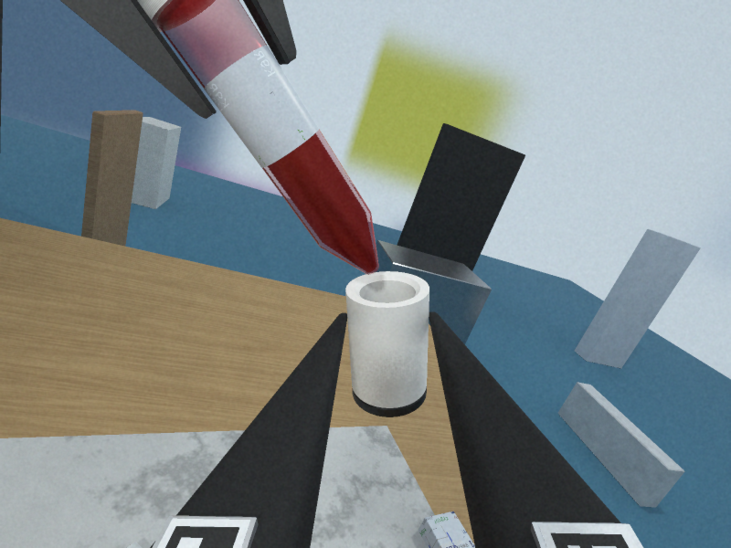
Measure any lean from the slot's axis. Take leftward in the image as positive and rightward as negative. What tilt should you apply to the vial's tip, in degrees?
28.3°

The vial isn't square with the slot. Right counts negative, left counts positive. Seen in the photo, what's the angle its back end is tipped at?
28.3°

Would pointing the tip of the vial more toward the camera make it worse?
No

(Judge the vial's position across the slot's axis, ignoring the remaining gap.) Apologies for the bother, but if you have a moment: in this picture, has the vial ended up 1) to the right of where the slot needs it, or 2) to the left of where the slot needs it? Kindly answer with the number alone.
2

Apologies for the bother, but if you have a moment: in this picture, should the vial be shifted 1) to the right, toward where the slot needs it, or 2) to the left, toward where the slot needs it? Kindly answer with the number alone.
1

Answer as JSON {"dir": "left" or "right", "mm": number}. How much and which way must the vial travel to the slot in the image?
{"dir": "right", "mm": 5.9}

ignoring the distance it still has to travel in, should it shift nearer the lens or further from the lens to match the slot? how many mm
further from the lens, 10.3 mm

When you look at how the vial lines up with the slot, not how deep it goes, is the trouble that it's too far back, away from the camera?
No

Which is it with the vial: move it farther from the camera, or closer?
Move it farther from the camera, 10.3 mm.
